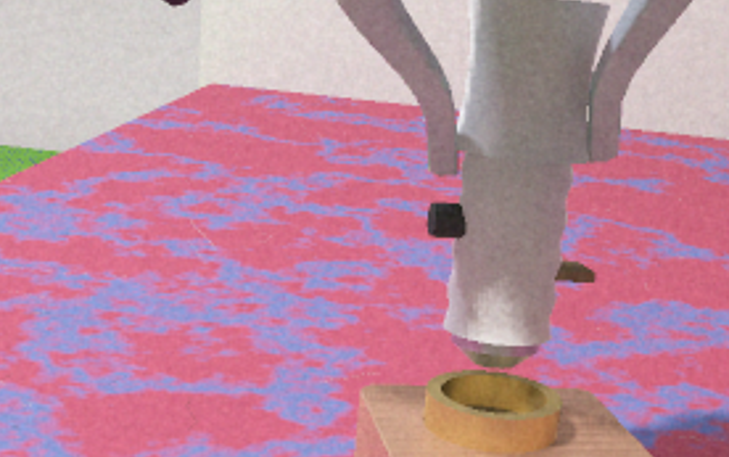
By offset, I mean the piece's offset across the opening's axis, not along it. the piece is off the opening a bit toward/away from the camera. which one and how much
away, 14.4 mm

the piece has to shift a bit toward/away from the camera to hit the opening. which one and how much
toward, 14.4 mm

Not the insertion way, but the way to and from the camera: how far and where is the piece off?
14.4 mm too far from the camera

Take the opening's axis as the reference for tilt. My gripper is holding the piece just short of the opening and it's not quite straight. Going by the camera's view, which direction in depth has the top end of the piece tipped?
Away from the camera

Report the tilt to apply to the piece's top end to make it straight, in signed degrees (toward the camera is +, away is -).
+3°

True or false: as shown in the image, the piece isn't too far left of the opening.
False
